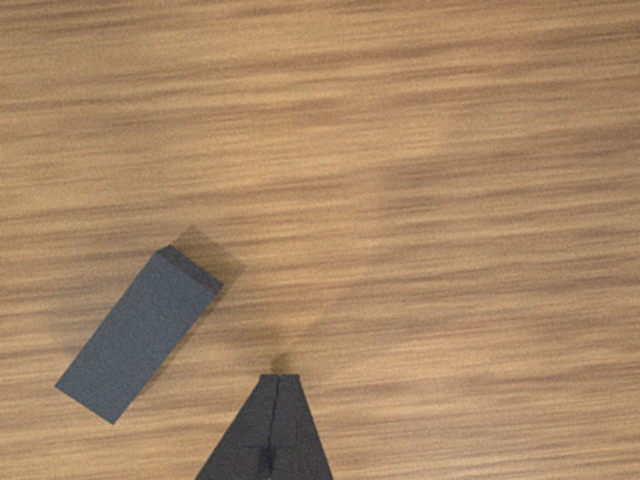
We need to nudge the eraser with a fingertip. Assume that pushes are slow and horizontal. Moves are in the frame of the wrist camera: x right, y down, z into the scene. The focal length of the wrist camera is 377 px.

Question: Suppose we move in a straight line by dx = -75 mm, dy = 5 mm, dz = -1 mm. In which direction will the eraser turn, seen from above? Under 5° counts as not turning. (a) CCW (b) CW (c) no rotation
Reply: b

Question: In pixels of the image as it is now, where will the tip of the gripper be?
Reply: [63, 406]

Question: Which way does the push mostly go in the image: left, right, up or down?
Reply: left

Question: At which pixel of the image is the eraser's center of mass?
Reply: [142, 333]
